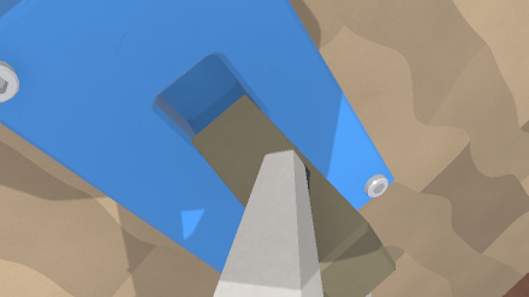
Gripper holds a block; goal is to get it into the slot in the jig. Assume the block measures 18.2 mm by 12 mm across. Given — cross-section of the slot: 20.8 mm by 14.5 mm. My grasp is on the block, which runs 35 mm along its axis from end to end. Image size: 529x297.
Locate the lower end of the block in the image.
(240, 142)
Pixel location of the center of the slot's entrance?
(215, 112)
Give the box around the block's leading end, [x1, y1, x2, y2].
[192, 95, 281, 183]
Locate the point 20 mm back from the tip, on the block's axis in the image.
(302, 213)
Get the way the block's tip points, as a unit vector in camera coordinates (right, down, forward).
[-0.60, -0.64, 0.49]
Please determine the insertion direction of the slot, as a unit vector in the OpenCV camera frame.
[-0.52, -0.65, 0.55]
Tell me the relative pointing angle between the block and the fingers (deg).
38
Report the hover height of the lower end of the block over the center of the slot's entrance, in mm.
14.1
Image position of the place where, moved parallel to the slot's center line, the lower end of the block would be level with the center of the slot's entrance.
(209, 100)
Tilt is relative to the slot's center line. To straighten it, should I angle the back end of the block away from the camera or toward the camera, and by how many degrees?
Toward the camera, 4 degrees
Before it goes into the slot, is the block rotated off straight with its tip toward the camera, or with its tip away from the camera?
It's rotated with its tip toward the camera.
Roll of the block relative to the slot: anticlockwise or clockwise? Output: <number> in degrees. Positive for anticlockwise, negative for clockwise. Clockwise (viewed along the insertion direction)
-1
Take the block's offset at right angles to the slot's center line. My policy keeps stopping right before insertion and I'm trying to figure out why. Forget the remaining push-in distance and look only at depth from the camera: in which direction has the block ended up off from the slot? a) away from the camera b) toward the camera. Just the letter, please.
b
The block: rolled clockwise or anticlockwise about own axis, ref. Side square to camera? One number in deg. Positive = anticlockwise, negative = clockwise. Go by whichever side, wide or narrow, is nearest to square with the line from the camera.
0
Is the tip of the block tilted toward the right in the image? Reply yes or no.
no
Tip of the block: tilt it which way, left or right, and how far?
4° to the right
